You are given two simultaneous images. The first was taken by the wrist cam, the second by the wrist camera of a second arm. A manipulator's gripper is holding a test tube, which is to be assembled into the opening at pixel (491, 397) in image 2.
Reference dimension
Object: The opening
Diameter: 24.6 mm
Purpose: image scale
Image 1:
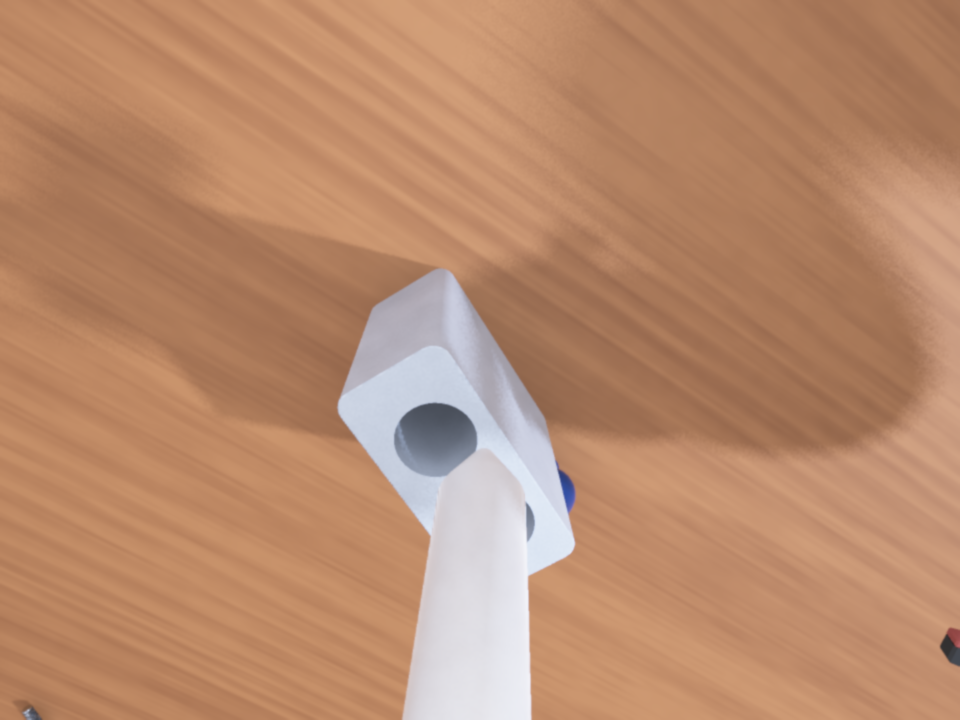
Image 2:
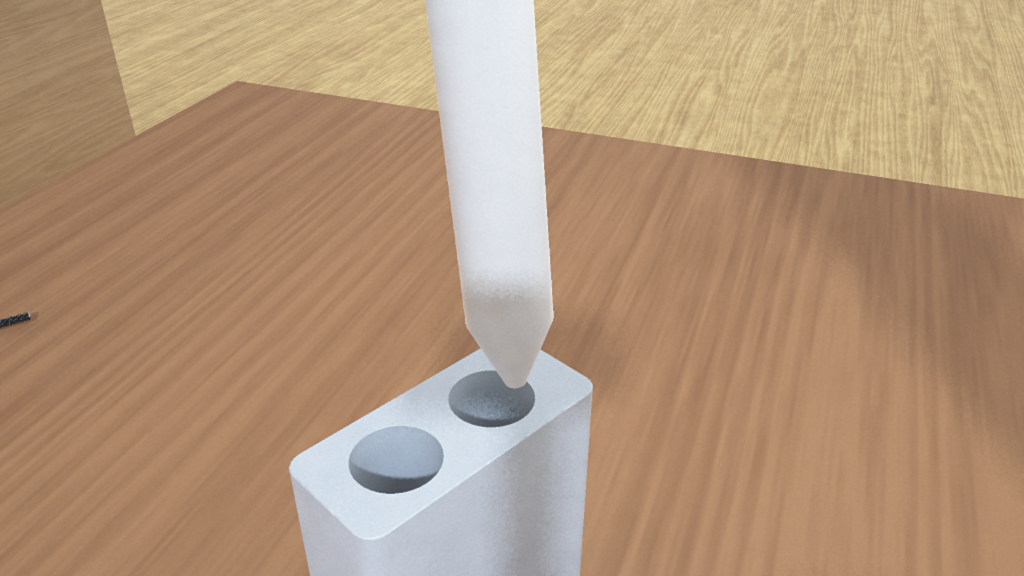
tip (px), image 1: (484, 456)
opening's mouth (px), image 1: (435, 440)
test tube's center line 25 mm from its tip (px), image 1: (480, 512)
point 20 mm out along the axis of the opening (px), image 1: (433, 475)
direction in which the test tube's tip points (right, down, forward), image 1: [0.04, -0.43, 0.90]
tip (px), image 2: (515, 381)
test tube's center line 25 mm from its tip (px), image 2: (507, 300)
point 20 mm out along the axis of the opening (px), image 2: (490, 340)
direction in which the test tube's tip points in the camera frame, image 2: [0.08, 0.86, 0.51]
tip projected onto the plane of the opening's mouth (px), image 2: (515, 428)
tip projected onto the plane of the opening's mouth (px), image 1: (482, 429)

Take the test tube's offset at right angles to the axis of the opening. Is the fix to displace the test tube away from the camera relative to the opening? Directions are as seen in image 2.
Yes

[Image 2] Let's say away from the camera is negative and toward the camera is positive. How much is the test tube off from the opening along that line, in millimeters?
+12.6 mm

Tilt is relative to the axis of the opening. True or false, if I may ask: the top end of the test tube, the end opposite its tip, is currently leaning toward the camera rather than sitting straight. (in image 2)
False

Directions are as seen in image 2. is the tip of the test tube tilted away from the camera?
no

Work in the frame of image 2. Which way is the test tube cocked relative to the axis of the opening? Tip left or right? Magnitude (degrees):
4 degrees right

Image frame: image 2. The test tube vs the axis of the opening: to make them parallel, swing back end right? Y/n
yes

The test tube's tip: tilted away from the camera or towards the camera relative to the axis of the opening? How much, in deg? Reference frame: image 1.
4 degrees towards

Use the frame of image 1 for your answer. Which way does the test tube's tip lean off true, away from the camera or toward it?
Toward
